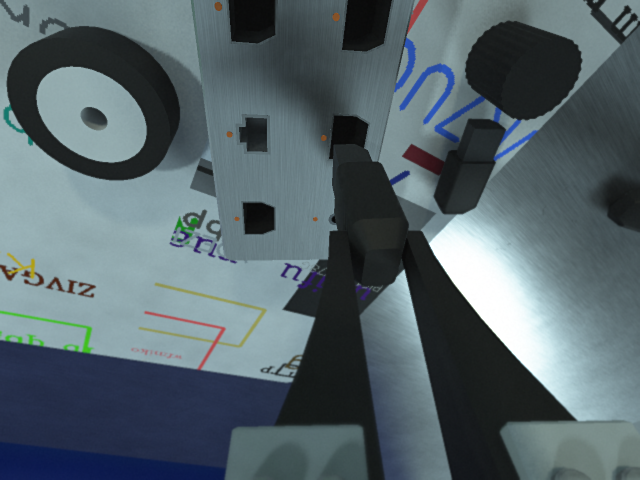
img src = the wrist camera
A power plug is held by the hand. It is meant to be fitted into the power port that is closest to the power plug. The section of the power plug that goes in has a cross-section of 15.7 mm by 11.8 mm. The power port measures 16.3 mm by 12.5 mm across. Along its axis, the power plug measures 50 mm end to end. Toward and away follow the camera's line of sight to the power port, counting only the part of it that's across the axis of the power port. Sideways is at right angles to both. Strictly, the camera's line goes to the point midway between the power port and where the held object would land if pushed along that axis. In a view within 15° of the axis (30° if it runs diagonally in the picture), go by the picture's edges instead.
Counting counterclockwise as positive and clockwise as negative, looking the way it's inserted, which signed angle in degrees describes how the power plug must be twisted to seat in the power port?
-4.3°

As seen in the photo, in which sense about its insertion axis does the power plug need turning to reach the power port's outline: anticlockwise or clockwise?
clockwise

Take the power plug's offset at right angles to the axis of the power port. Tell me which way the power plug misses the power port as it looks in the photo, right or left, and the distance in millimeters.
Left, 2.9 millimeters

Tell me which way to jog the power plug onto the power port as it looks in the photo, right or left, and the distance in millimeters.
Right, 2.9 millimeters

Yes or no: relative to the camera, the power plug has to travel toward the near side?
Yes

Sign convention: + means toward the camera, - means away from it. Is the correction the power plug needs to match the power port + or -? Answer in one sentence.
The correction is +.

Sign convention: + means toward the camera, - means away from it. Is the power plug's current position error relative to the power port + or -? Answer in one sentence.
The error is -.
